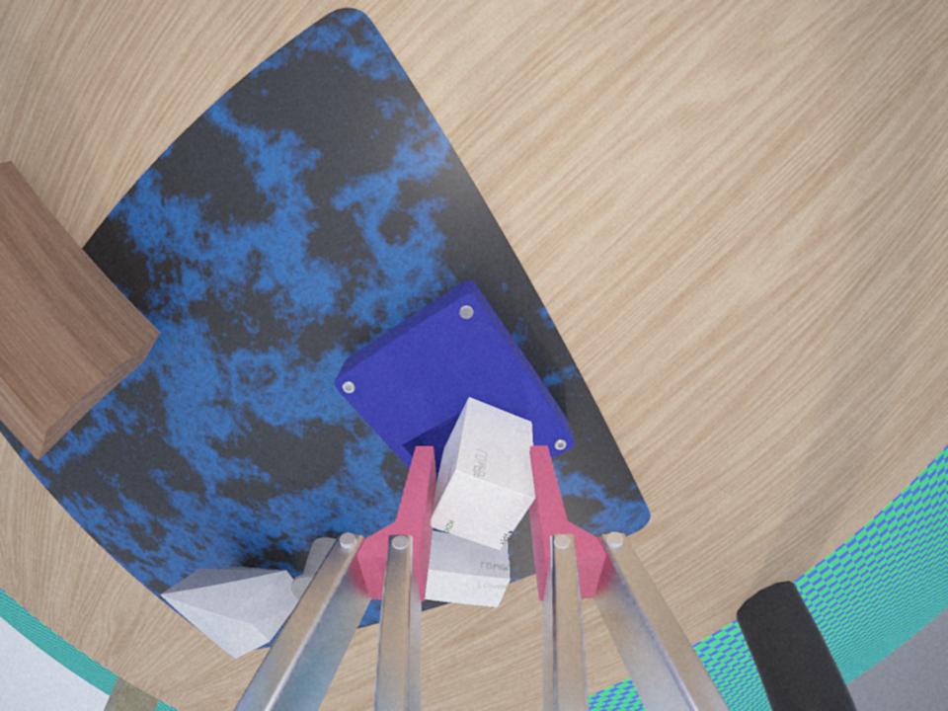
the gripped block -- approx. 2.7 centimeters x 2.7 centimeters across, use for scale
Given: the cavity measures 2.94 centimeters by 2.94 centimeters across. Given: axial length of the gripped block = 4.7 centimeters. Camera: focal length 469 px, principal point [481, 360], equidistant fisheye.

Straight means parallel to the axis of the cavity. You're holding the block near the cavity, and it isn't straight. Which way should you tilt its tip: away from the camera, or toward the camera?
toward

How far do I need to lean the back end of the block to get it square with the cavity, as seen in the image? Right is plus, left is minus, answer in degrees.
5°

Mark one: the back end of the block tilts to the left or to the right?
left

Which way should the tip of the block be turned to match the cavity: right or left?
Left

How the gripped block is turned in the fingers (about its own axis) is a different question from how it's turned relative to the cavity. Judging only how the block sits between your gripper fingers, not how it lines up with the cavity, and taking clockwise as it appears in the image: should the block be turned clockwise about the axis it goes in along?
No

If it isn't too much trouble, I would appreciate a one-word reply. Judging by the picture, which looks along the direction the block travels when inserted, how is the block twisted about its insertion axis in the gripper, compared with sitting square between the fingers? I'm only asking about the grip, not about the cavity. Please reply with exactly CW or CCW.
CW

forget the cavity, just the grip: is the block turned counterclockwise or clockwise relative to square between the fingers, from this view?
clockwise

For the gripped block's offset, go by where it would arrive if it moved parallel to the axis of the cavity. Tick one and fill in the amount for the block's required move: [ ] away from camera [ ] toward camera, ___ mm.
Away from camera, 11 mm

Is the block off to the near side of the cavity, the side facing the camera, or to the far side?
near

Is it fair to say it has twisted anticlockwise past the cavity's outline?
Yes

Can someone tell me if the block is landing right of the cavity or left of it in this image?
It's landing right of it.

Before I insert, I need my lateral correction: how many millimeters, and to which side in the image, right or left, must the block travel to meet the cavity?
15 mm, left
